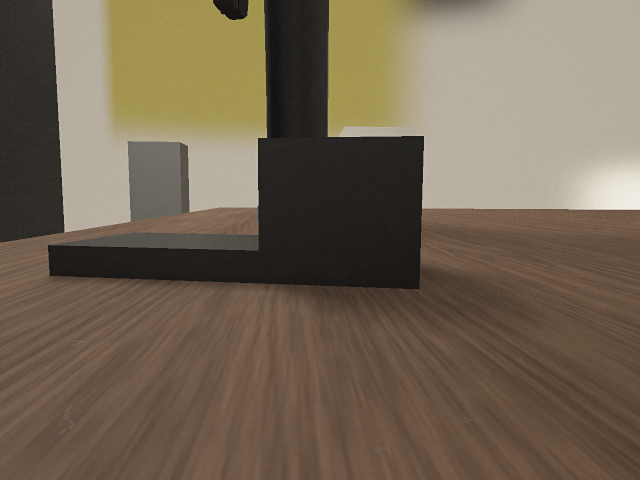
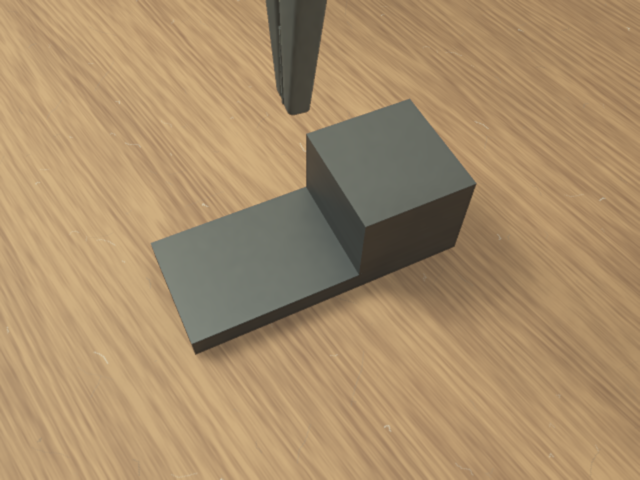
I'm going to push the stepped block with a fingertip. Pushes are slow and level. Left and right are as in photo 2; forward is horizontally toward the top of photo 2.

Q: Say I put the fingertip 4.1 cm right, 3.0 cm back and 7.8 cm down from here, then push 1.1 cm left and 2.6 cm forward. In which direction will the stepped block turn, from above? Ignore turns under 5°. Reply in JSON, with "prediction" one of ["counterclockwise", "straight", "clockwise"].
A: {"prediction": "straight"}
